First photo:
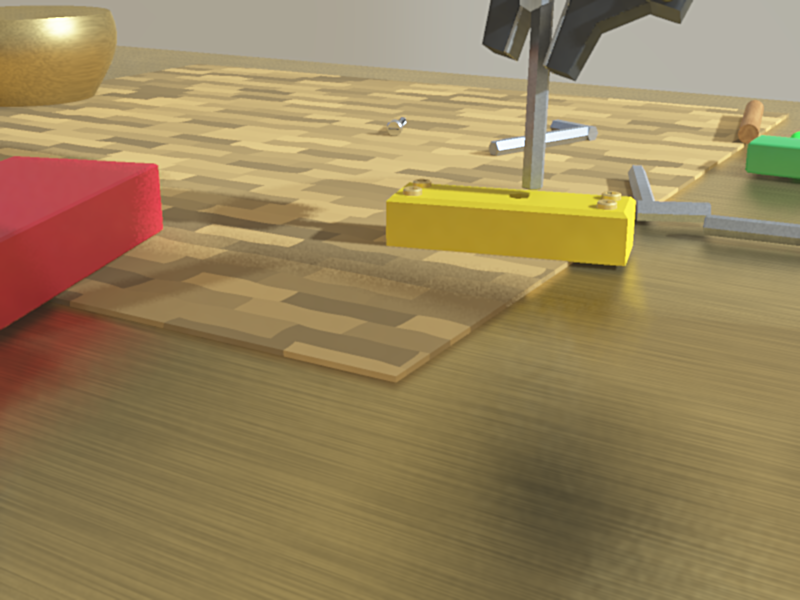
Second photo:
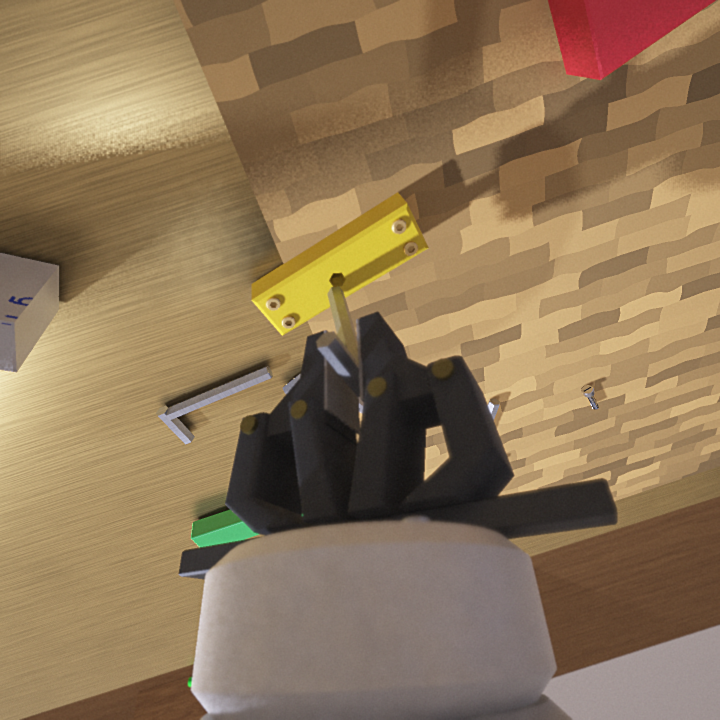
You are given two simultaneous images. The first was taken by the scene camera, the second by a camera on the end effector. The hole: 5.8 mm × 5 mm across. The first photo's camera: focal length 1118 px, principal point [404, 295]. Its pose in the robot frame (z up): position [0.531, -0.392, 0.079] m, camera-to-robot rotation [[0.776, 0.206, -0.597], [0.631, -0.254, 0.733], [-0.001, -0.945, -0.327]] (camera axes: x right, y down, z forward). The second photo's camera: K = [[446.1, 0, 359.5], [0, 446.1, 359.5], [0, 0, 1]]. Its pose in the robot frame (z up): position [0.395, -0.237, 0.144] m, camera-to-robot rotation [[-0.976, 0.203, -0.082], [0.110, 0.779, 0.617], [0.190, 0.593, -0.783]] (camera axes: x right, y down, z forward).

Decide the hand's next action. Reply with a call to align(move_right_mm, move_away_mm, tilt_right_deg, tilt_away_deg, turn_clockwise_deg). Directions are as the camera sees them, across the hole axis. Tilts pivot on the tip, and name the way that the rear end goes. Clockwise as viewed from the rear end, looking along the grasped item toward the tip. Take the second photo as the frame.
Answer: align(1.9, -3.4, 1, 0, 0)
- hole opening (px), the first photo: [518, 196]
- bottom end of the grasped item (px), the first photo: [532, 187]
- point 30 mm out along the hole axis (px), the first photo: [522, 71]
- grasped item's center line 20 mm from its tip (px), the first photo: [537, 106]
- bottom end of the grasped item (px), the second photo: [335, 292]
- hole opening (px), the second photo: [337, 279]
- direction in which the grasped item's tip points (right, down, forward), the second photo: [-0.17, -0.60, 0.78]
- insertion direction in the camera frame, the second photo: [-0.19, -0.59, 0.78]
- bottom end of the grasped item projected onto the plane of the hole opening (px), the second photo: [334, 290]
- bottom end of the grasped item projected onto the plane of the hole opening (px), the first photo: [532, 194]

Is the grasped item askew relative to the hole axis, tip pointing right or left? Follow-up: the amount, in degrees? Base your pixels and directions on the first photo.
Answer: left, 1°
